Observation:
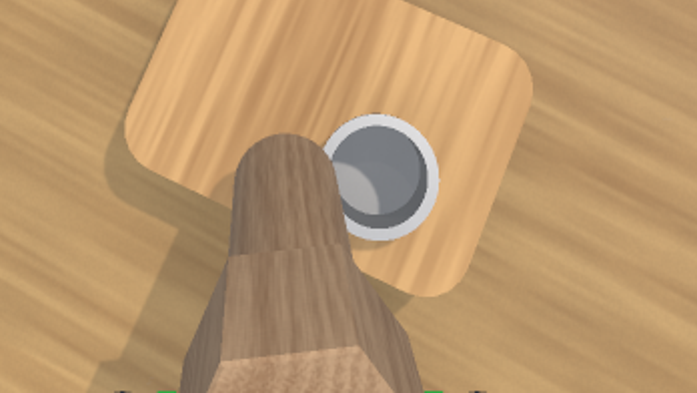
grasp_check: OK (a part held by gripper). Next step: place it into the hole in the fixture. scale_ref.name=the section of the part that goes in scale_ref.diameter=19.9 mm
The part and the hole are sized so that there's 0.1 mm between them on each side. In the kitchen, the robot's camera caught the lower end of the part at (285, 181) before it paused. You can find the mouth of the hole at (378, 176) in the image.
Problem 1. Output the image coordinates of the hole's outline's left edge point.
(328, 176)
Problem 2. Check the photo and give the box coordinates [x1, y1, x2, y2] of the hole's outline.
[328, 125, 427, 228]
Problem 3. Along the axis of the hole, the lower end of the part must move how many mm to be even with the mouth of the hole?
Hard to tell from nearly end-on: probably 0 to 22 mm. A side view would help.
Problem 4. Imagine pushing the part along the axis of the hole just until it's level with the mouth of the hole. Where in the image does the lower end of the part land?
(288, 177)
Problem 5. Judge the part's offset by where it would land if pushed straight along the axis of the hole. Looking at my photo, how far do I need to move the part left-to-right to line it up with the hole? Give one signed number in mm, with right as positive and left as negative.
+18 mm
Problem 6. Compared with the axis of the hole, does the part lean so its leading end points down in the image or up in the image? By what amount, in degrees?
Up, 14°
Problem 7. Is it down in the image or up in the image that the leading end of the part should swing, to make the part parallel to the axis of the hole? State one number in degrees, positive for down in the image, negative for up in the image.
14
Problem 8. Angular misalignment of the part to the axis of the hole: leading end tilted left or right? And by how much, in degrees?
Left, 4°
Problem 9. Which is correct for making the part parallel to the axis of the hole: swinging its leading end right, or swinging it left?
Right
